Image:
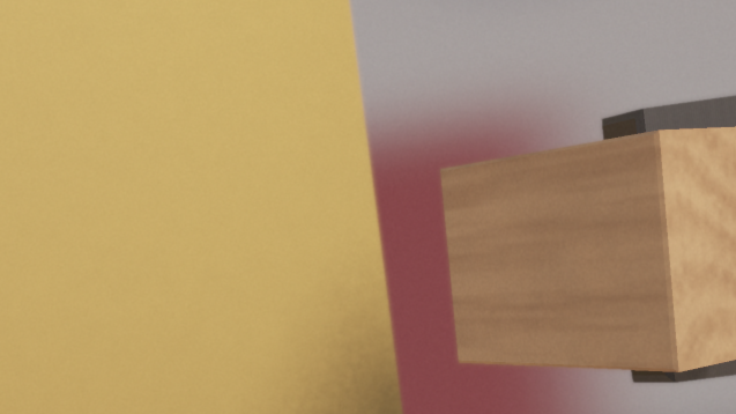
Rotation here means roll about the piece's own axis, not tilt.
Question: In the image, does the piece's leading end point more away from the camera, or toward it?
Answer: toward
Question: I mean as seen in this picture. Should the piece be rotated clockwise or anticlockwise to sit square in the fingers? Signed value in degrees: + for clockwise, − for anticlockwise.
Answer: -2
